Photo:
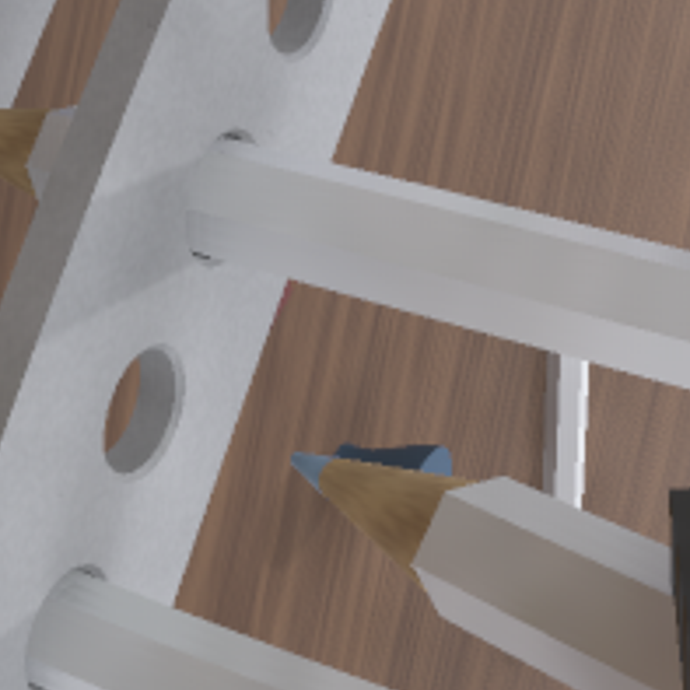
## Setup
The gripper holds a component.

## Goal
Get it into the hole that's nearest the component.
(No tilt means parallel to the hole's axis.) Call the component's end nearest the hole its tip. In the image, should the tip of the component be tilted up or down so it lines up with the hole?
down
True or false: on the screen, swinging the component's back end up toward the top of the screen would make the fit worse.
False
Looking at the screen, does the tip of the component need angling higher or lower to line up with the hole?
Lower
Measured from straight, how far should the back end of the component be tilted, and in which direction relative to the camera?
26°, away from the camera
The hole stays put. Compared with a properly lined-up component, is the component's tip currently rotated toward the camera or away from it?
The tip is rotated 26° away from the camera.
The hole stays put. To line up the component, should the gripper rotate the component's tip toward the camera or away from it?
Rotate the tip 26° toward the camera.
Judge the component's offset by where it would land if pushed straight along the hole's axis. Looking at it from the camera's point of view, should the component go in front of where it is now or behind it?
behind
